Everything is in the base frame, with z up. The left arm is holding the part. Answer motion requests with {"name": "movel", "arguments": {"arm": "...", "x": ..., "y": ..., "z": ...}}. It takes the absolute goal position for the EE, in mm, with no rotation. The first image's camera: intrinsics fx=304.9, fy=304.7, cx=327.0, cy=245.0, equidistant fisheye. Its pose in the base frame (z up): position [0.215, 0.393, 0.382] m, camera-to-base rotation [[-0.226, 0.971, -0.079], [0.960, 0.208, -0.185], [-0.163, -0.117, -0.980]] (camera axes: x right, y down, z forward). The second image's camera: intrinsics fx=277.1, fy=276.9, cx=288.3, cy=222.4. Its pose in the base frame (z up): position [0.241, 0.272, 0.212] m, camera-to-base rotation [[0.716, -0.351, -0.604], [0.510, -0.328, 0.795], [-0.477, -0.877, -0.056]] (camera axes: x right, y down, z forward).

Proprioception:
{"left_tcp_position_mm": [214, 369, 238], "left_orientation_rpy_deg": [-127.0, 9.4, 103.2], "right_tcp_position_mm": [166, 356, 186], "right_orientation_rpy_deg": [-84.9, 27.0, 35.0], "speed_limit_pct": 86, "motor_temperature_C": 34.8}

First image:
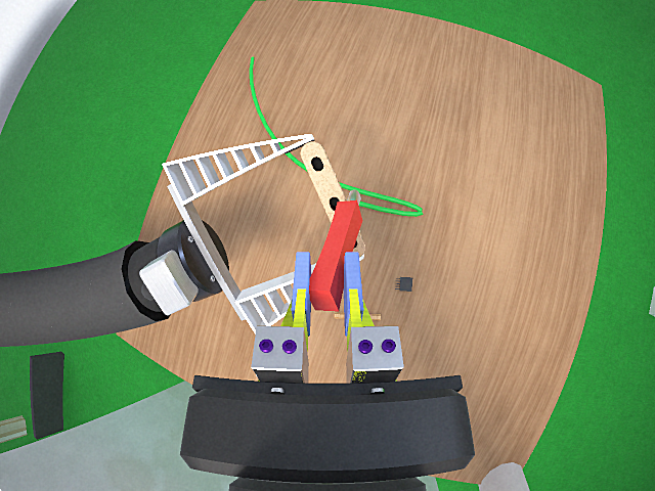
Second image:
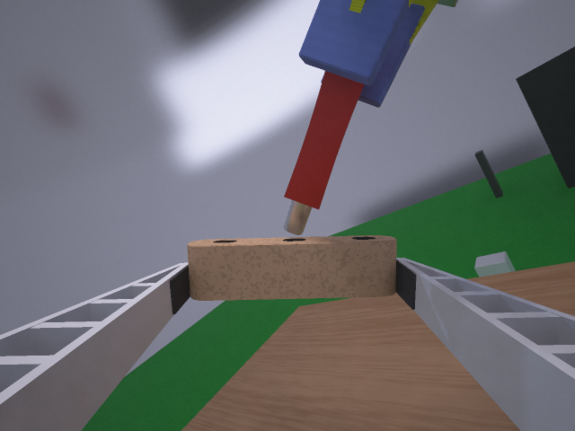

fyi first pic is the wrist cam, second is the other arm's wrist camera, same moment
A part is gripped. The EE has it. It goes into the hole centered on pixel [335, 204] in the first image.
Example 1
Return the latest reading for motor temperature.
34.8 C
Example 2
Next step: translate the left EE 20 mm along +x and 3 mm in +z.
{"name": "movel", "arguments": {"arm": "left", "x": 234, "y": 369, "z": 241}}
